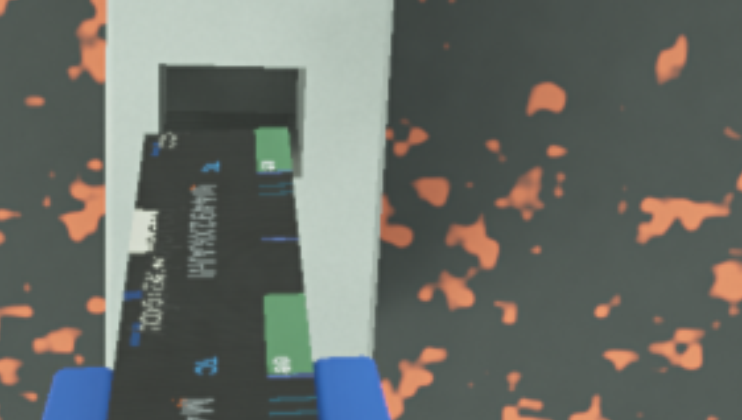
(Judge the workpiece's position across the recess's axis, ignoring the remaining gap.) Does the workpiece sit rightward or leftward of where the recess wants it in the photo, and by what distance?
Leftward, 1.4 mm

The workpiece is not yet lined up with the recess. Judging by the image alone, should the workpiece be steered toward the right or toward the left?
Toward the right

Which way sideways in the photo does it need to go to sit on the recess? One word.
right

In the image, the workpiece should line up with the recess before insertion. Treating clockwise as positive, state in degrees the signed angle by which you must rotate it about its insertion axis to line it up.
+4°

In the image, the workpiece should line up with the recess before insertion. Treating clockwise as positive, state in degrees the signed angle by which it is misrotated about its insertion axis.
-4°
